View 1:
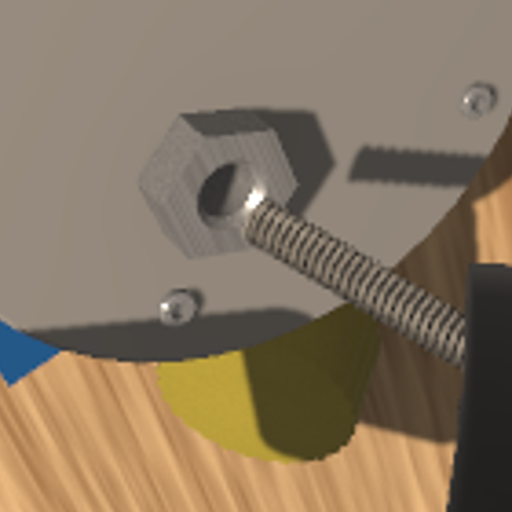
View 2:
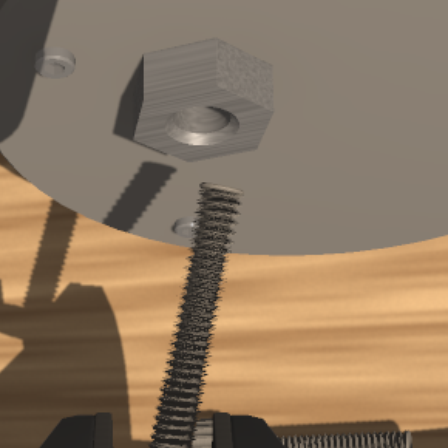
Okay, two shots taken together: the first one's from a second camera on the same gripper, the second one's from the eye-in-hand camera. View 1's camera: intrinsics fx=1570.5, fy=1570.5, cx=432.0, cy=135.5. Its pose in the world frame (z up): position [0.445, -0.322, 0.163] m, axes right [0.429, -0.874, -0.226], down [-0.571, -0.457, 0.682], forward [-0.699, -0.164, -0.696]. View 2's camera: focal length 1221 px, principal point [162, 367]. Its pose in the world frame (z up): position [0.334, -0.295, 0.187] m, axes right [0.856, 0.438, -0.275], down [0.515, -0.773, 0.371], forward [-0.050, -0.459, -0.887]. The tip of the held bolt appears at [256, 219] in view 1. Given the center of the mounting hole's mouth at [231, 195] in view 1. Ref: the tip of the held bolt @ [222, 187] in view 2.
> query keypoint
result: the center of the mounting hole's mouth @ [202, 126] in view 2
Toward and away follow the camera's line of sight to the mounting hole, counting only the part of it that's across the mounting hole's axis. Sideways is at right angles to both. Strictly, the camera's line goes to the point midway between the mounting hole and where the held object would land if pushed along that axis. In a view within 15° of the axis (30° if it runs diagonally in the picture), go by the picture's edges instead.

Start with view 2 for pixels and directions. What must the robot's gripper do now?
Tilt the held bolt's back end 12.1° right and 22.8° towards the camera, pivoting on its tip. Move the held bolt 2.1 mm left and 1.6 mm away from the camera. Then slide it straight in.

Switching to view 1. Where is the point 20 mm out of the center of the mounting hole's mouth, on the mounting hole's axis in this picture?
[333, 288]

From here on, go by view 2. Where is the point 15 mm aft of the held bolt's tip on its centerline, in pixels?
[194, 326]

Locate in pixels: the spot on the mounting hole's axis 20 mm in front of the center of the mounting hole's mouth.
[204, 295]

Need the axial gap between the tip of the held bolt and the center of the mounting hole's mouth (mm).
8.3

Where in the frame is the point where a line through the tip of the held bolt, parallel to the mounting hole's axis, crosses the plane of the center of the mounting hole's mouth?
[221, 118]

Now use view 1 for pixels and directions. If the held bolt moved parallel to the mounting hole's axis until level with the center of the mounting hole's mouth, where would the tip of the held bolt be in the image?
[217, 182]
